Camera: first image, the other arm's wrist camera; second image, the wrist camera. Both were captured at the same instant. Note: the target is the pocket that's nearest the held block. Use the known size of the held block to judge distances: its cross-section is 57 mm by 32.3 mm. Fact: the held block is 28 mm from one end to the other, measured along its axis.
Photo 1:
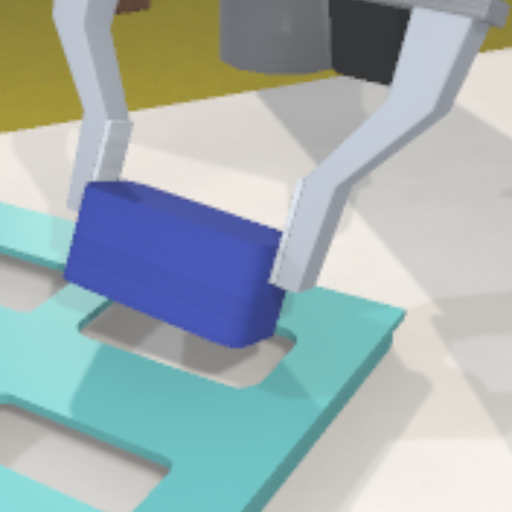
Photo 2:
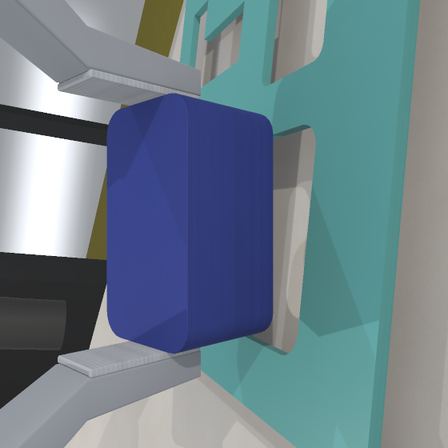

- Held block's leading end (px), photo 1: [166, 305]
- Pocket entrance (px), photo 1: [184, 332]
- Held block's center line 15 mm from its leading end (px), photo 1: [179, 255]
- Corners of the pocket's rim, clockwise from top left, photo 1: [67, 330], [129, 281], [305, 333], [250, 393]
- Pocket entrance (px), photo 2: [271, 237]
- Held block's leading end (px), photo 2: [228, 223]
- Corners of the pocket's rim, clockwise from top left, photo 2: [254, 140], [318, 119], [295, 362], [234, 331]
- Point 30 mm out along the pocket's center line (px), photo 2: [167, 225]
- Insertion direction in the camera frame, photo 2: [0.91, 0.11, 0.40]
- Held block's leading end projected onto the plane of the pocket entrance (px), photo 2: [263, 227]
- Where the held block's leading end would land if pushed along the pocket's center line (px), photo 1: [166, 338]
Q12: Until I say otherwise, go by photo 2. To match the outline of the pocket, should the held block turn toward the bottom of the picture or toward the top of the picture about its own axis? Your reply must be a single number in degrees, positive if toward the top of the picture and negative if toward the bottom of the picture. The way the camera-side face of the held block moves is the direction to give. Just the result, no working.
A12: -2
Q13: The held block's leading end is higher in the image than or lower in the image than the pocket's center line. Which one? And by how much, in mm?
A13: 2.4 mm higher
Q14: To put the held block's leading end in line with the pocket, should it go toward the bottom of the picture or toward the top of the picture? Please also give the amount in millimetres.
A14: 2.4 mm down
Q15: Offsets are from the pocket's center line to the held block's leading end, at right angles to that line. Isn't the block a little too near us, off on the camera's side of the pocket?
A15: No
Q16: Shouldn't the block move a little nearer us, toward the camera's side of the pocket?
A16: Yes
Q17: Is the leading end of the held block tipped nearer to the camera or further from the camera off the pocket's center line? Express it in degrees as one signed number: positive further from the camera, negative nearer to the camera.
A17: 21
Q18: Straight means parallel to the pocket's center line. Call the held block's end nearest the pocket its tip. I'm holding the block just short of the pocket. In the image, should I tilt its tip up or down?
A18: Down
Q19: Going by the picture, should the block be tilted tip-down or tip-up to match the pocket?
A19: tip-down
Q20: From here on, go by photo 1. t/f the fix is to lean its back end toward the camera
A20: true
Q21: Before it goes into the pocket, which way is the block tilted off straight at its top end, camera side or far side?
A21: Far side
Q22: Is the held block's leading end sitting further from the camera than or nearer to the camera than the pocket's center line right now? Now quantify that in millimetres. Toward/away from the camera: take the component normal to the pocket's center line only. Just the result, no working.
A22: 3.4 mm nearer
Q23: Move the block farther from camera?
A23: Yes
